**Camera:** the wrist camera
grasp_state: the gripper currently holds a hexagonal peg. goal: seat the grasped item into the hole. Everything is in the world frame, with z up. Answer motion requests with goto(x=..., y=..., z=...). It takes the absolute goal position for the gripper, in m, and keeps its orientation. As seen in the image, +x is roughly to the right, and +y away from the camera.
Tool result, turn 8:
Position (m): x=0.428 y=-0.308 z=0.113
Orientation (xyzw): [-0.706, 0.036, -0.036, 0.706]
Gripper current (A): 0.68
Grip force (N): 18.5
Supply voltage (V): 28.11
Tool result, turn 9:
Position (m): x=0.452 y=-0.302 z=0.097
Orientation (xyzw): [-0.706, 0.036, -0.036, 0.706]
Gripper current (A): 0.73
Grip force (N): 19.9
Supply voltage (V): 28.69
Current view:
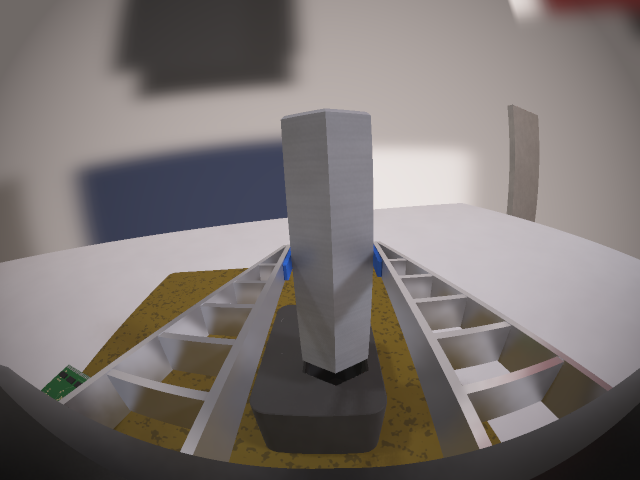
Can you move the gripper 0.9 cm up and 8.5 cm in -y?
goto(x=0.452, y=-0.387, z=0.106)
